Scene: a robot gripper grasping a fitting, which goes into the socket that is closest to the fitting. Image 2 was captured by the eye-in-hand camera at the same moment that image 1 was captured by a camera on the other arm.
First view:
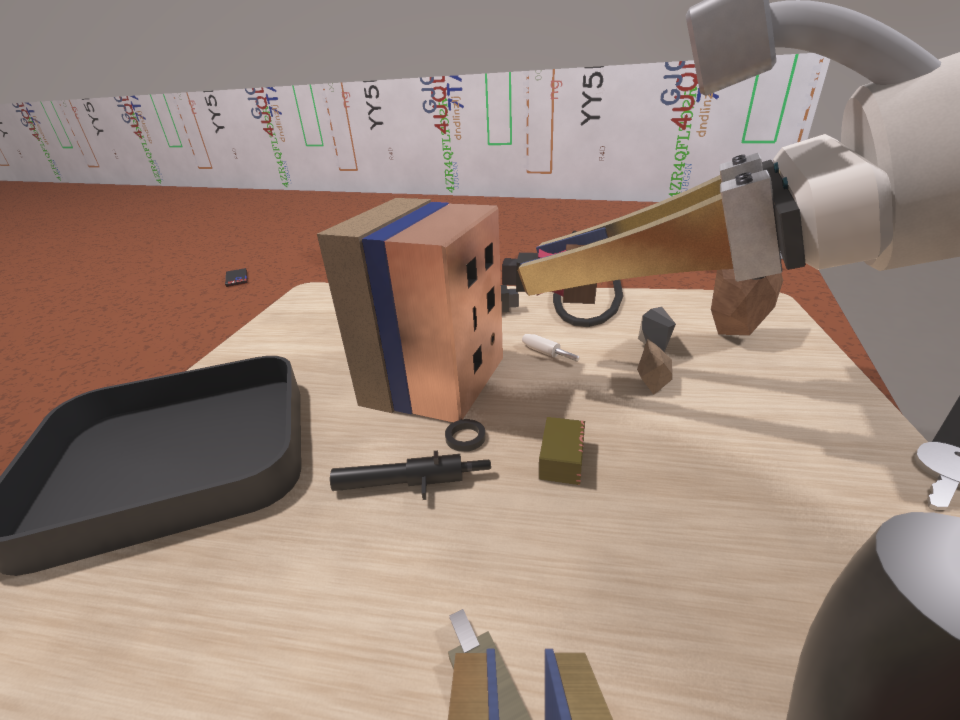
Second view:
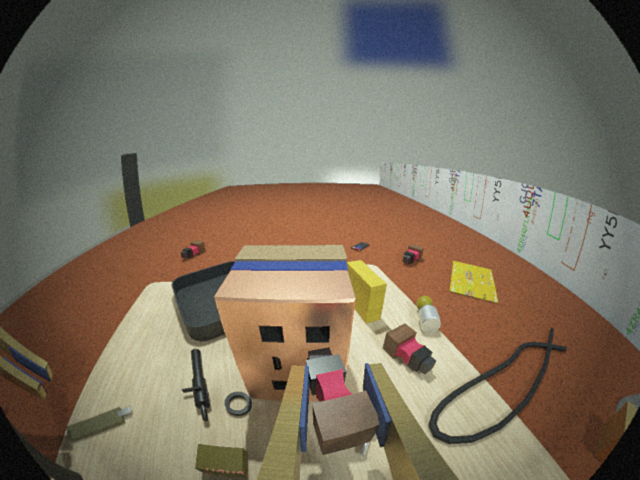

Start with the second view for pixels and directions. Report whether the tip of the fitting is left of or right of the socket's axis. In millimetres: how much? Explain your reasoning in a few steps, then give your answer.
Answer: Leading end at (318, 355), socket at (317, 335)
Gap along the axis ≈ 7.9 mm
Pushed straight in, it lands at (318, 344)
Its miss has a component of 0.1 px right
Scale that way ≈ 1.8 px/mm
Offset = 0.1 / 1.8 = 0.1 mm
Final answer: Right, 0.1 mm

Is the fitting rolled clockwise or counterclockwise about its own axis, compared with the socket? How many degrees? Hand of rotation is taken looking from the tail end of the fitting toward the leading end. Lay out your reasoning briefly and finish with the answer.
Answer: Across its leading end, its midline runs from (308, 357) to (328, 353)
Matched to the socket, that would run from (308, 357) to (328, 353)
So it's rolled about 0°
Final answer: 0 deg

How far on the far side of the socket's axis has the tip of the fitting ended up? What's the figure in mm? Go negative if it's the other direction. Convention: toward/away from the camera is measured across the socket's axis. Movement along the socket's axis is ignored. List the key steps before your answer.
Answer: The second view: leading end at (318, 355), socket at (317, 335)
The first view: leading end at (502, 271), socket at (489, 256)
Let g be the gap along the axis, d the offset away from the second view's camera, and s the offset to the right in the second view
s ≈ 0.1 mm
In the second view it looks 11.4 mm out along the axis: 0.7 g + 0.71 d = 11.4
In the first view it looks 7.6 mm across the axis (down is positive): 0.93 d - 0.37 s = 7.6
Solving: g = 8.0 mm, d = 8.2 mm
Final answer: +8.2

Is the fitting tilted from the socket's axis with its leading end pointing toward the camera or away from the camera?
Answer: Toward

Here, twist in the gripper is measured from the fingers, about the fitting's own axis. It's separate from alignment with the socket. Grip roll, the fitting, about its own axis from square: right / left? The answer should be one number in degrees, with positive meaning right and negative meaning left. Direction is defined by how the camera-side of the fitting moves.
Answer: 0

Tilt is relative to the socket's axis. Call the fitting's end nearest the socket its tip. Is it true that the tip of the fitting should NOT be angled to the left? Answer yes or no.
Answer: yes

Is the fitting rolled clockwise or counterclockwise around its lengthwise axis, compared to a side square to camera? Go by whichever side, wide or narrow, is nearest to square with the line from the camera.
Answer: Clockwise
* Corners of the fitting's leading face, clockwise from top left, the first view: (504, 258), (504, 276), (501, 284), (501, 265)
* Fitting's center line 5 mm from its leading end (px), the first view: (511, 271)
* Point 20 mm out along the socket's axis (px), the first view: (523, 259)
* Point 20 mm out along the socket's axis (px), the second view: (318, 363)
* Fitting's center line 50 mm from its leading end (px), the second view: (348, 438)
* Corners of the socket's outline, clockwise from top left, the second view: (305, 326), (329, 326), (328, 342), (306, 342)
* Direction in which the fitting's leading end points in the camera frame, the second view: [-0.25, -0.36, 0.90]
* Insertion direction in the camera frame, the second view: [-0.03, -0.35, 0.94]
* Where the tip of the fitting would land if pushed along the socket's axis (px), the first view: (489, 270)
